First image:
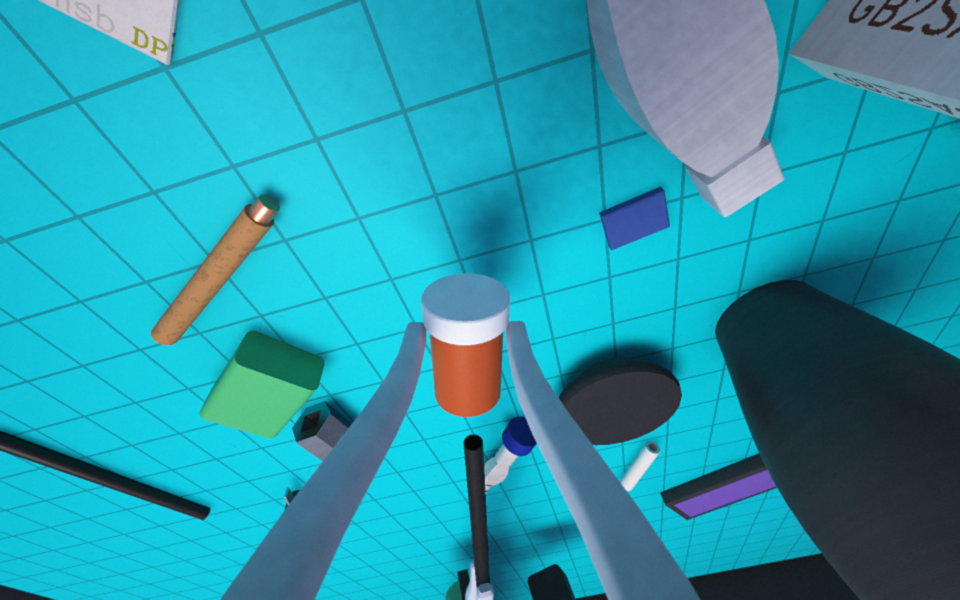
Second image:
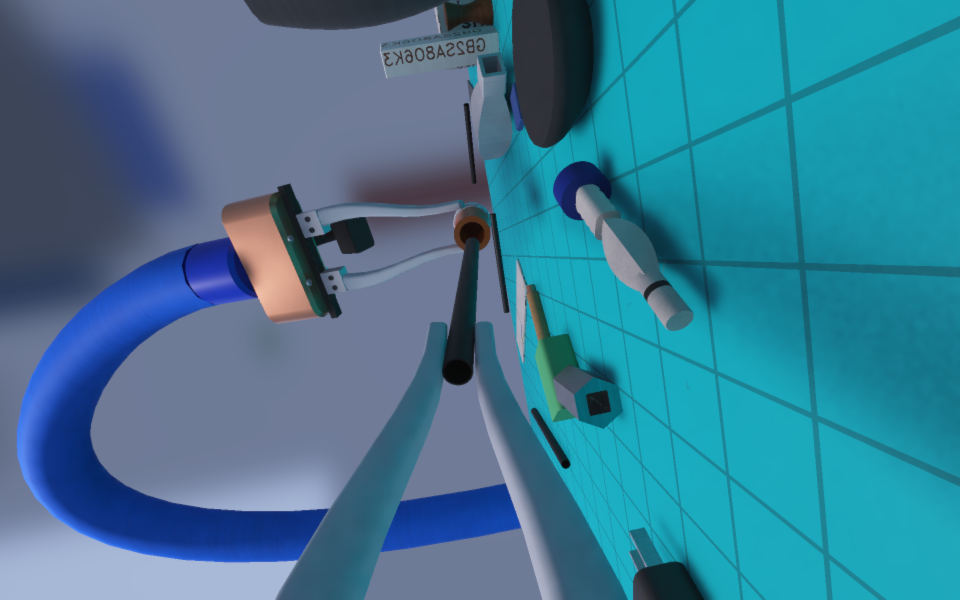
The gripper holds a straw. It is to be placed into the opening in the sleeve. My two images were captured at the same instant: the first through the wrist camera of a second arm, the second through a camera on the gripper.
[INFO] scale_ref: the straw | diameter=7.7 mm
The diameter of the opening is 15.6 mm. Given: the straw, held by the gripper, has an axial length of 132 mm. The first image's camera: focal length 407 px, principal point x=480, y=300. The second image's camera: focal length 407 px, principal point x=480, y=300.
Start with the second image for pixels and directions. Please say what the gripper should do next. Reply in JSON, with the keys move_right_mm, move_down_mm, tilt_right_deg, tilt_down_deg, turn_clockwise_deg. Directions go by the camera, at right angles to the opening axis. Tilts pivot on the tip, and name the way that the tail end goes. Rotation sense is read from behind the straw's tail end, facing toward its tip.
{"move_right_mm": -0.1, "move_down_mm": 1.7, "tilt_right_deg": 2, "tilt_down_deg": 2, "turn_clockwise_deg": 0}
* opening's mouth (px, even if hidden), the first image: x=467, y=390
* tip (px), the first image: x=473, y=442
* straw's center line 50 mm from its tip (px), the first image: x=478, y=513
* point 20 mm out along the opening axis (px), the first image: x=468, y=428
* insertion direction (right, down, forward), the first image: [0.00, -0.83, -0.56]
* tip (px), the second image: x=472, y=244
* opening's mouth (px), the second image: x=472, y=234
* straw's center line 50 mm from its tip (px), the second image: x=469, y=271
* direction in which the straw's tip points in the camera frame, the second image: [0.01, -0.36, 0.93]
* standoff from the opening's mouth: 29 mm
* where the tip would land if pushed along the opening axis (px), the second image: x=472, y=231
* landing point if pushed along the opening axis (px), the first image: x=472, y=389
